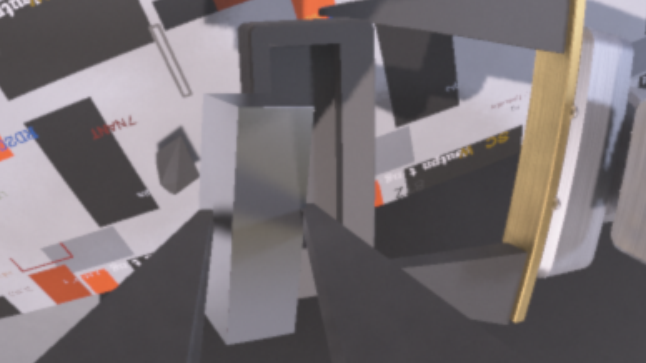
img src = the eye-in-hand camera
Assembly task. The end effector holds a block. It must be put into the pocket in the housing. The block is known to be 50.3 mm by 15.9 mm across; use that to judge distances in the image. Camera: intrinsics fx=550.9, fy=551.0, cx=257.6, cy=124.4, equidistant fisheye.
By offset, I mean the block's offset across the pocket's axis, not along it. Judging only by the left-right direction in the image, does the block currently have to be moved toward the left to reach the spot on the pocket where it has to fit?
No
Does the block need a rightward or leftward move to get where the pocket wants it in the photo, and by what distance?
Rightward, 19.8 mm
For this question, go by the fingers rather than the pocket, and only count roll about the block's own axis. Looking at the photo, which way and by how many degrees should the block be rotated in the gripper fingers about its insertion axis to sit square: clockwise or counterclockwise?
counterclockwise, 6.8°
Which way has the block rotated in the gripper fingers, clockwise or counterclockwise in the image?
Clockwise
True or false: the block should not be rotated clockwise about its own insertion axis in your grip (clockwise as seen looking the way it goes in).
True
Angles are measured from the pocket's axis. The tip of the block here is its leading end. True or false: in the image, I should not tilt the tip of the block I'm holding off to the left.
True
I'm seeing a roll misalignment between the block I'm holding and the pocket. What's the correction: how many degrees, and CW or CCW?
7.0° CCW
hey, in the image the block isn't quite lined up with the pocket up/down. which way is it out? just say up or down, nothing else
down
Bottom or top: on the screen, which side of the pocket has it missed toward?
bottom
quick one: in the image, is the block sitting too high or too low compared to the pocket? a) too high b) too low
b
